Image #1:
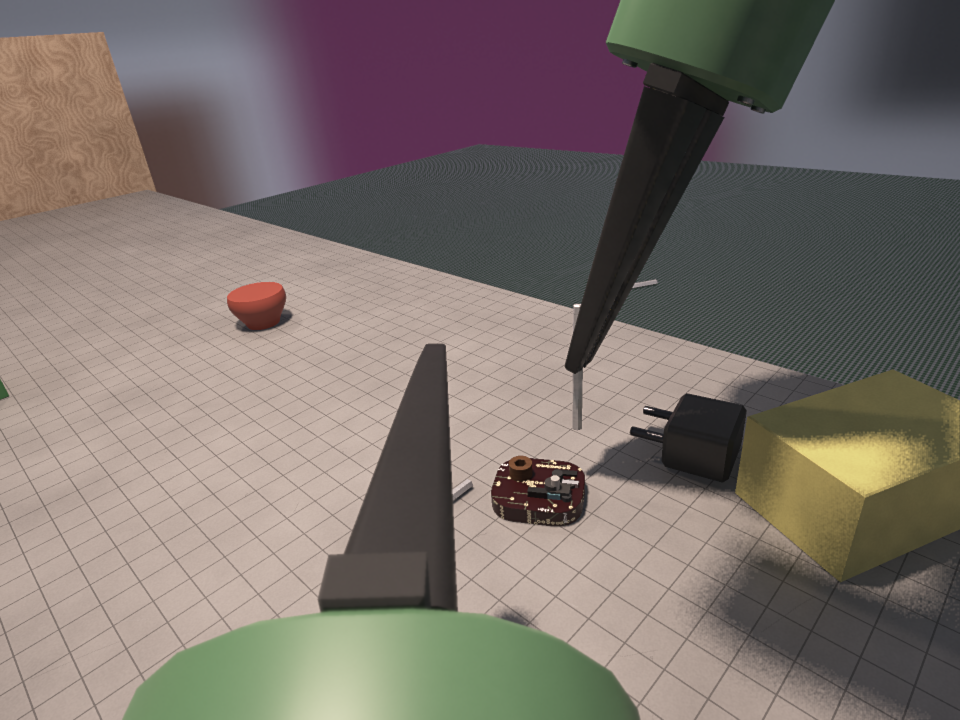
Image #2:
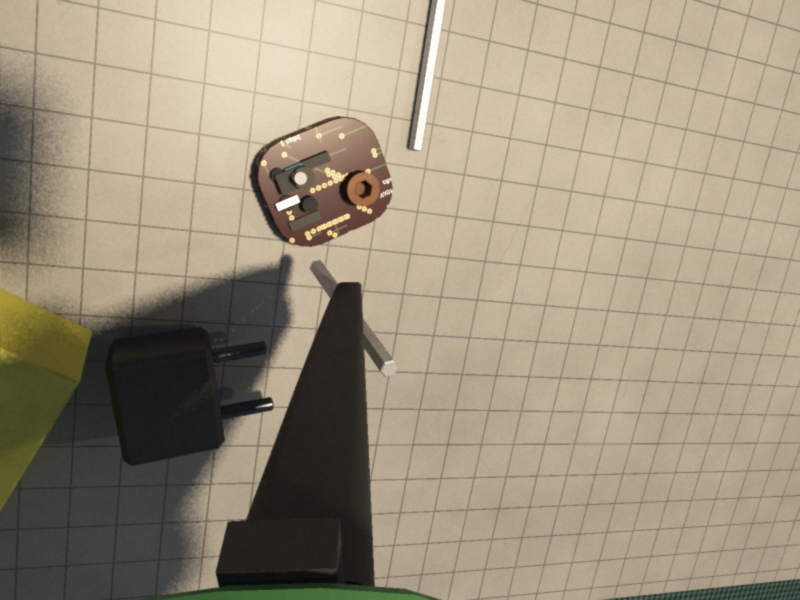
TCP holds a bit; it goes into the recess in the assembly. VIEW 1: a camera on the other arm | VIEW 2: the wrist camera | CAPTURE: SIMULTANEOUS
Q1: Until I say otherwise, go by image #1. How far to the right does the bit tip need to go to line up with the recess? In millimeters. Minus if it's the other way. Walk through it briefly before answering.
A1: Tip at (576, 428), recess at (520, 462)
Gap along the axis ≈ 11.6 mm
Pushed straight in, it lands at (576, 450)
Its miss has a component of 57.0 px to the right
Scale that way ≈ 2.31 px/mm
Offset = 57.0 / 2.31 = 24.7 mm
Answer: -24.7

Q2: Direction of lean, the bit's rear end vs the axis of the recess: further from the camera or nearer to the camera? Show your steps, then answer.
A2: If it were straight, the bit would be seen about 55° from end-on
It's seen about 67° from end-on
Its rear end leans 67 - 55 = 12° further from the camera, so its tip points nearer to the camera
Answer: Further

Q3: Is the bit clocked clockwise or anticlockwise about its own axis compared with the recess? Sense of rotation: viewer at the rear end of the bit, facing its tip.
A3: Clockwise

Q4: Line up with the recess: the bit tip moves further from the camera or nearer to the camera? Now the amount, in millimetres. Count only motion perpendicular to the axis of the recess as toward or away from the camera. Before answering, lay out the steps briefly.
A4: Image #1: tip at (576, 428), recess at (520, 462)
Image #2: tip at (316, 266), recess at (363, 189)
Let g be the gap along the axis, d the offset away from image #1's camera, and s the offset to the right in image #1
s ≈ 24.7 mm
In image #1 it looks 13.3 mm out along the axis: 0.78 g + 0.62 d - 0.04 s = 13.3
In image #2 it looks -2.6 mm out along the axis: 0.31 g + 0.8 d - 0.52 s = -2.6
Solving: g = 11.8 mm, d = 8.2 mm
Answer: Nearer, 8.2 mm

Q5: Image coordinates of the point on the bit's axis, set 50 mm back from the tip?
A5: (578, 314)

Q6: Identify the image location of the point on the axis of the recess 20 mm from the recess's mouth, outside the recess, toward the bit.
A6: (518, 424)

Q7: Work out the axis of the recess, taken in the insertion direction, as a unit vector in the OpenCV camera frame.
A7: [0.08, 0.88, 0.48]

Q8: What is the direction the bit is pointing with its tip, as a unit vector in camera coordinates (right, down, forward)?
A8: [0.03, 0.96, 0.29]

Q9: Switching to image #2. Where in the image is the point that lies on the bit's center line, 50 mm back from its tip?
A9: (382, 359)

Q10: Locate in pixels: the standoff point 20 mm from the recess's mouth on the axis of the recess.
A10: (384, 199)

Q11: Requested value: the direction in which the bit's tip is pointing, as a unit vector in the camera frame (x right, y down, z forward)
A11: [-0.39, -0.46, 0.80]

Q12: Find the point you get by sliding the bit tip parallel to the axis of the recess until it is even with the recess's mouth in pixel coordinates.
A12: (308, 257)
